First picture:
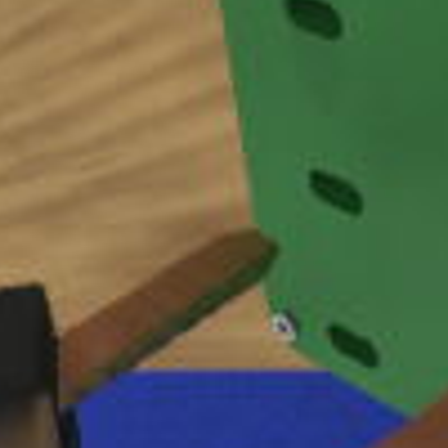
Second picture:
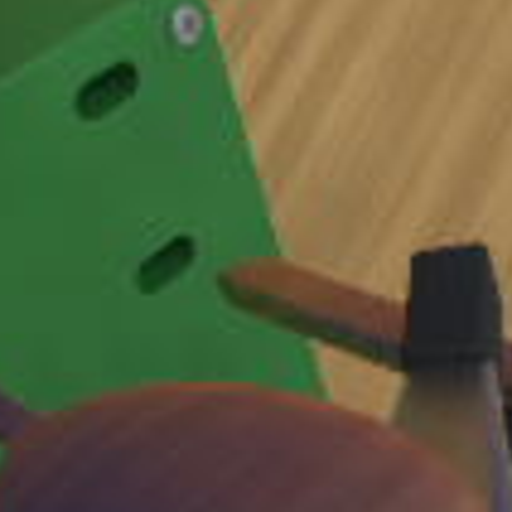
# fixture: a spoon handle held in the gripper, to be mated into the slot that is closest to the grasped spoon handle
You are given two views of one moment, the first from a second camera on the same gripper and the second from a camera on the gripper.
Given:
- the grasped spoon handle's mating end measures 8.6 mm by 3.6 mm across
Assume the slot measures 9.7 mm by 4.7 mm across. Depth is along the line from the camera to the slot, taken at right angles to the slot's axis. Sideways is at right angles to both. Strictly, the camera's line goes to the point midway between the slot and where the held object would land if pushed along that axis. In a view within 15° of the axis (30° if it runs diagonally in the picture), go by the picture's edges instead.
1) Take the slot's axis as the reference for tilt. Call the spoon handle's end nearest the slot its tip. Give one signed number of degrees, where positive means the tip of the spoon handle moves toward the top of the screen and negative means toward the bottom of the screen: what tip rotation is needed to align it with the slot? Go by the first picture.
-3

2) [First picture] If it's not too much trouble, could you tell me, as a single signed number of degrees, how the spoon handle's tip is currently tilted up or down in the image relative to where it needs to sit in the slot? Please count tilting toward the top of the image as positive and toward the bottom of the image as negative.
+3°

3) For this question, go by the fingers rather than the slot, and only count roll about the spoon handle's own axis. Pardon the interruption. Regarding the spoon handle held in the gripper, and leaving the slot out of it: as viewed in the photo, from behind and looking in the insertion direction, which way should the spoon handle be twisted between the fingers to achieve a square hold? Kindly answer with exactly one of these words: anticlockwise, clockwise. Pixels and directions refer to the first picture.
anticlockwise

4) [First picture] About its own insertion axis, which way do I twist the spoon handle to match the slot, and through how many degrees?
Counterclockwise, through 8 degrees.

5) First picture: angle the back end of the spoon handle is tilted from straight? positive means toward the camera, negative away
+4°

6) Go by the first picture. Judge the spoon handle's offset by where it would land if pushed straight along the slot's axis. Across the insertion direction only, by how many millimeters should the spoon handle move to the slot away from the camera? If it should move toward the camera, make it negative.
-1.3 mm
